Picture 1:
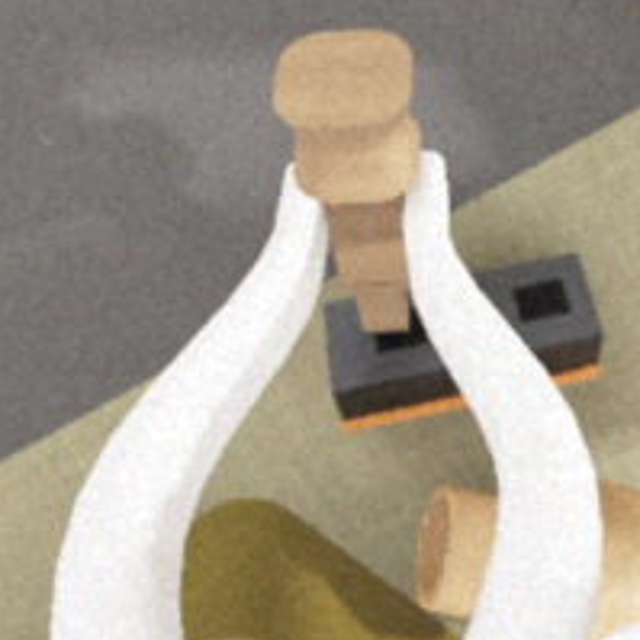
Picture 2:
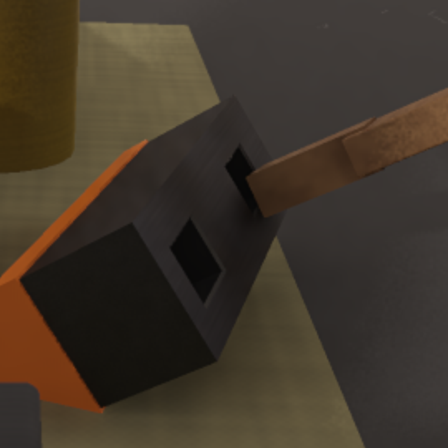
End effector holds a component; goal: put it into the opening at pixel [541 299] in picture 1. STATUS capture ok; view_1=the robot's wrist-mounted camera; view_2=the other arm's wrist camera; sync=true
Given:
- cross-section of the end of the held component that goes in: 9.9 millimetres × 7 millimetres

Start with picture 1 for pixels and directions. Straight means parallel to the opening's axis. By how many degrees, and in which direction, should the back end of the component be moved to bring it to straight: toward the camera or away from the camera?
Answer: 3°, toward the camera
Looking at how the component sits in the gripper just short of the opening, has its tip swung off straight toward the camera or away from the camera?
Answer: Its tip has swung 3° toward the camera.
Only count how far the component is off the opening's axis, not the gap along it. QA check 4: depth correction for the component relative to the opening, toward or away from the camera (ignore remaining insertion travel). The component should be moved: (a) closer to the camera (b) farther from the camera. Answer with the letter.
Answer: b
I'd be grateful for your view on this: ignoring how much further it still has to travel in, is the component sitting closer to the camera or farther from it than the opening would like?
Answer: closer
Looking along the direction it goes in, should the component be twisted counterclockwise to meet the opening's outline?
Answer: Yes.
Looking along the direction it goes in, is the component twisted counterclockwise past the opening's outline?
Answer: No.
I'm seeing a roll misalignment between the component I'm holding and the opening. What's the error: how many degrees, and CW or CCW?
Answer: 9° CW
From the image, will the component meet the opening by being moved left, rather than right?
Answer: No
